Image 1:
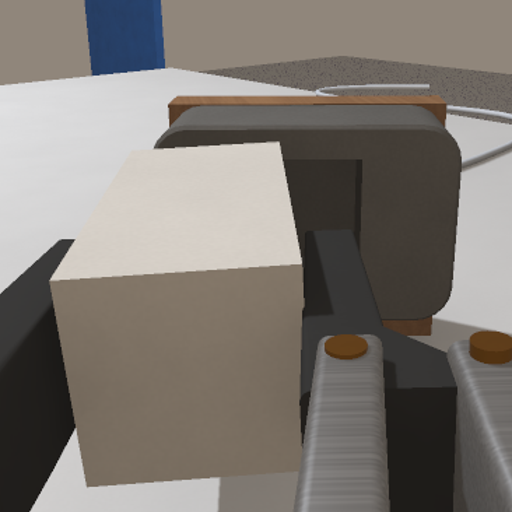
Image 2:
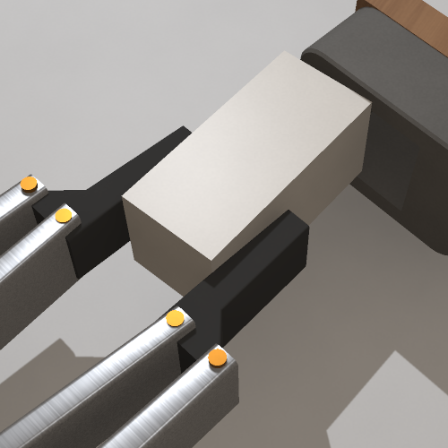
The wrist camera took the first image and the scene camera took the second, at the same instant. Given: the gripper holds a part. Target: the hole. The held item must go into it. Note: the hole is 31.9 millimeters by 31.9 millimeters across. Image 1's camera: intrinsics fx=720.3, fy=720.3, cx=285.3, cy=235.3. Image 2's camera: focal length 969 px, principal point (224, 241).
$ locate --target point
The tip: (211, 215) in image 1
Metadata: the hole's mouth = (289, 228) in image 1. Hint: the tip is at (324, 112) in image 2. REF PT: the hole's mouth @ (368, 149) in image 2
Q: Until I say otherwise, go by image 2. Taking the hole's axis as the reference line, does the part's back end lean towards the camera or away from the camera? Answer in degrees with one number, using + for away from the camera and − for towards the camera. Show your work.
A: Tip at (324, 112)
50 mm back along its center line: (214, 217)
If it were straight, that would be at (202, 208)
The difference has a component of 2.3 px towards the camera
At about 1.36 px/mm, that's 2.3 / 1.36 = 1.7 mm
Its back end leans asin(1.7 / 50) = 2° that way, so its tip points away from the camera
So: -2
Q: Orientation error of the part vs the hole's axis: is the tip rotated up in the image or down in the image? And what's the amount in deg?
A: 5° up
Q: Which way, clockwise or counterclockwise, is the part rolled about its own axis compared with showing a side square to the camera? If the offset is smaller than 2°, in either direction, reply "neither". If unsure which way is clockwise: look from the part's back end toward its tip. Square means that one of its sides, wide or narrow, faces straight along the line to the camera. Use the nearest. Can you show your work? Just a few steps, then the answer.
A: Across its tip, its midline runs from (283, 87) to (366, 138)
Square to the camera, that would run from (287, 74) to (360, 150)
So it's rolled about 26° counterclockwise
So: counterclockwise
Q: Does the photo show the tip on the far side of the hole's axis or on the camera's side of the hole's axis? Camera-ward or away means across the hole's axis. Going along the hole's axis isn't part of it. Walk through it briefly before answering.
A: Image 2: tip at (324, 112), hole at (368, 149)
Image 1: tip at (211, 215), hole at (289, 228)
Let g be the gap along the axis, d the offset away from image 2's camera, and s the offset downward in image 2
s ≈ -17.0 mm
In image 2 it looks 3.1 mm out along the axis: 0.85 g + 0.53 d + 0.02 s = 3.1
In image 1 it looks -1.2 mm out along the axis: 0.34 g + 0.89 d + 0.3 s = -1.2
Solving: g = 1.7 mm, d = 3.7 mm
So: far side
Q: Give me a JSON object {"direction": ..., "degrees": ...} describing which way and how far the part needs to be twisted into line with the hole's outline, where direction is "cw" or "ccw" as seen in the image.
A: {"direction": "cw", "degrees": 2}
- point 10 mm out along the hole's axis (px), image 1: (287, 244)
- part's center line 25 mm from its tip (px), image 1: (206, 258)
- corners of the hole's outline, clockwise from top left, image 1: (215, 159), (362, 159), (358, 294), (221, 292)
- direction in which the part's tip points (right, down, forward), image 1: [-0.05, -0.35, 0.94]
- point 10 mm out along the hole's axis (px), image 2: (346, 167)
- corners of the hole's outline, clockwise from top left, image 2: (334, 83), (419, 147), (401, 211), (324, 150)
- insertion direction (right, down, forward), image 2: [0.72, -0.59, 0.37]
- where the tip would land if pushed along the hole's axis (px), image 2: (327, 109)
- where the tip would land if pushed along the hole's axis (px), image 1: (212, 213)
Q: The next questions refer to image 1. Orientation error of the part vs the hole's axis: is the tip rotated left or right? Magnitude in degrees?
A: 5° left
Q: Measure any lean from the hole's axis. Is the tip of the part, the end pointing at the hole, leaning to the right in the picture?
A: No
